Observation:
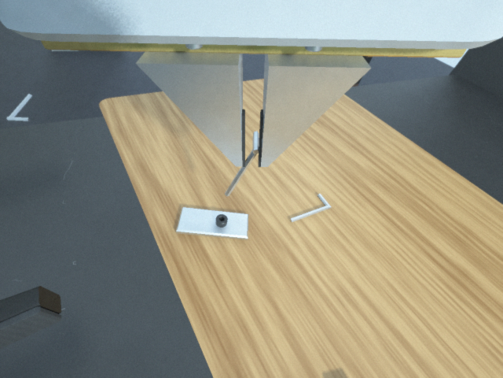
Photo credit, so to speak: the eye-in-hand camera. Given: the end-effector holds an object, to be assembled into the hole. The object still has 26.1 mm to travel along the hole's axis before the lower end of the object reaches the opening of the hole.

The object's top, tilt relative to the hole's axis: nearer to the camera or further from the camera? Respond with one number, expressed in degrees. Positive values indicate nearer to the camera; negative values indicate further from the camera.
0
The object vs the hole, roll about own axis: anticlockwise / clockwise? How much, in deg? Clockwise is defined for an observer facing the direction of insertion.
Can't tell exactly from this view: somewhere between 52° clockwise and 7° anticlockwise. A closer look or another angle would help.
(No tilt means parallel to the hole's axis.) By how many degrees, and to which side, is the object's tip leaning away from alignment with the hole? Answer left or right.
17 degrees, left
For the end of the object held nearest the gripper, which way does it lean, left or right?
right
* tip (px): (226, 194)
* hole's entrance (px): (221, 218)
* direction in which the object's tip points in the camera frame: [-0.44, 0.59, 0.68]
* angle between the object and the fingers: 25°
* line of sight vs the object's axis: 43°
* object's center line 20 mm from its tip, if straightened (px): (230, 170)
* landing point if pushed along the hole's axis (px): (223, 218)
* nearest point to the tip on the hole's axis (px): (225, 194)
